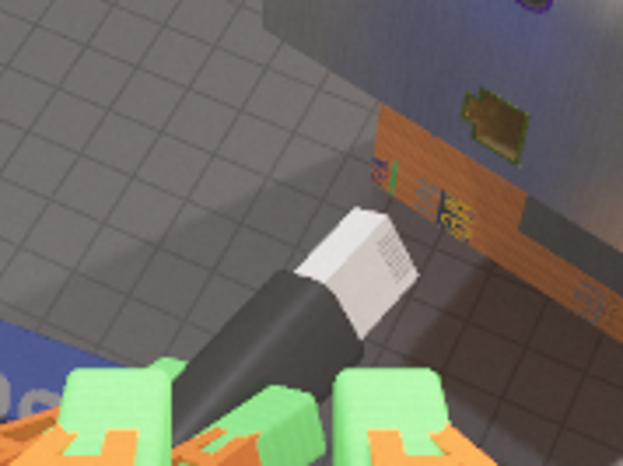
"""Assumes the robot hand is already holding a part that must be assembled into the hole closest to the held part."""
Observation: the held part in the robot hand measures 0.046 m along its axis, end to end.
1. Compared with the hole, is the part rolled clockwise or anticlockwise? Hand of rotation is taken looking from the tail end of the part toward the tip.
anticlockwise
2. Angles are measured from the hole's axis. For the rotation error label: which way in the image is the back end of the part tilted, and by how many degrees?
Left, 2°
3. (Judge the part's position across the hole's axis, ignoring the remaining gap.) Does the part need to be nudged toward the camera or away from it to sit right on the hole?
Away from it
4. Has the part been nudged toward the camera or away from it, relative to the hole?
Toward it
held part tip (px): [387, 240]
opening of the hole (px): [499, 126]
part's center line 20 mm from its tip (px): [299, 336]
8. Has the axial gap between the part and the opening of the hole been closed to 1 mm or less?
no
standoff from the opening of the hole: 29.3 mm
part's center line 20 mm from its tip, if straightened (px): [304, 340]
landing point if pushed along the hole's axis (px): [501, 106]
